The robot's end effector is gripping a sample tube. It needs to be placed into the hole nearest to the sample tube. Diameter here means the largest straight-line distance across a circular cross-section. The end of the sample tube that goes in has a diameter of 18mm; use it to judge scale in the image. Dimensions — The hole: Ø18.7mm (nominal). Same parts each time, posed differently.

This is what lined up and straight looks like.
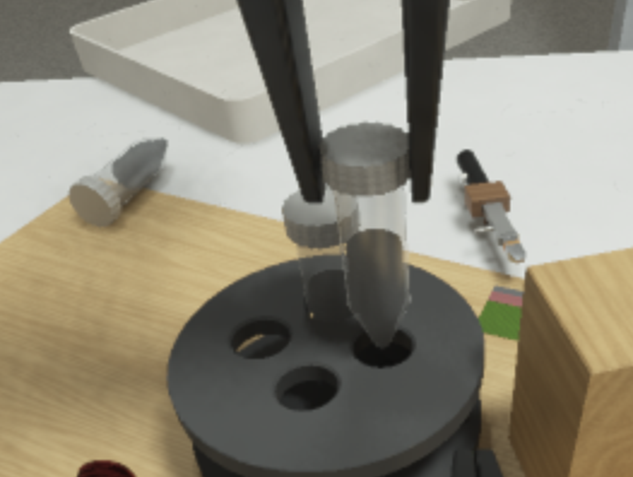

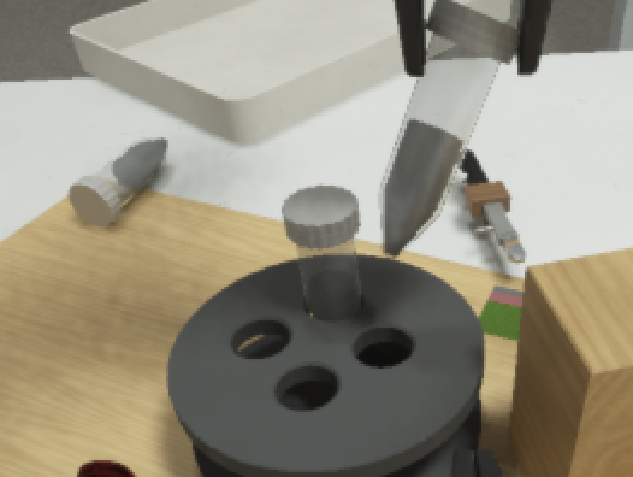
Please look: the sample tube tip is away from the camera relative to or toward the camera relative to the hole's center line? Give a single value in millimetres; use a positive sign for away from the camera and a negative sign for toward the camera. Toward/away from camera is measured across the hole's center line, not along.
5.2

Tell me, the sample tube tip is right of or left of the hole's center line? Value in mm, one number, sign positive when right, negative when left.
4.1

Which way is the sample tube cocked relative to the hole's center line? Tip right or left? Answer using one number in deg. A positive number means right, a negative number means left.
-24

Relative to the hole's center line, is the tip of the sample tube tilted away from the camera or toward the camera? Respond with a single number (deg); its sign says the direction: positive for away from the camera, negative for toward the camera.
-14
